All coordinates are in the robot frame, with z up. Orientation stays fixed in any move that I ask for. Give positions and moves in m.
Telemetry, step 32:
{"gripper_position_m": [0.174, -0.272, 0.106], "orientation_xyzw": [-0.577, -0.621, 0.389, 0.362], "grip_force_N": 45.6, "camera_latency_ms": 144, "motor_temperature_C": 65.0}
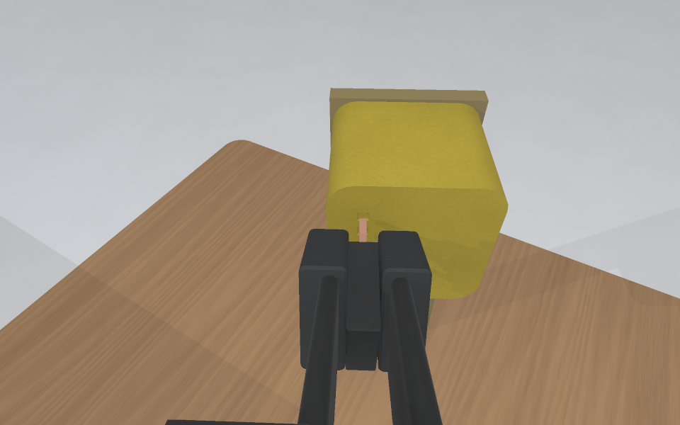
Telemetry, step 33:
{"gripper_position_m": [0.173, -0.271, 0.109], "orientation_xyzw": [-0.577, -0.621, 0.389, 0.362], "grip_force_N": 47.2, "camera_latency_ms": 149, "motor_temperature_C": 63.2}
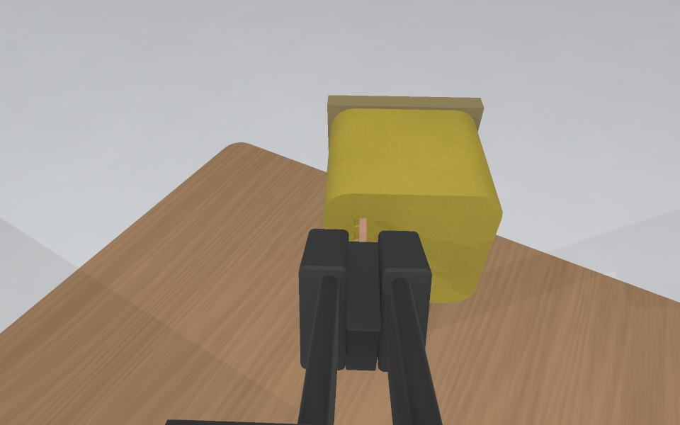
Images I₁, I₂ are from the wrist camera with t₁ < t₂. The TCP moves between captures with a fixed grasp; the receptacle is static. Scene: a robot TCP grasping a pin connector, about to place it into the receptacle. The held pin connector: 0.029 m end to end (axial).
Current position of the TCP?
[0.173, -0.271, 0.109]

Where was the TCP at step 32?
[0.174, -0.272, 0.106]
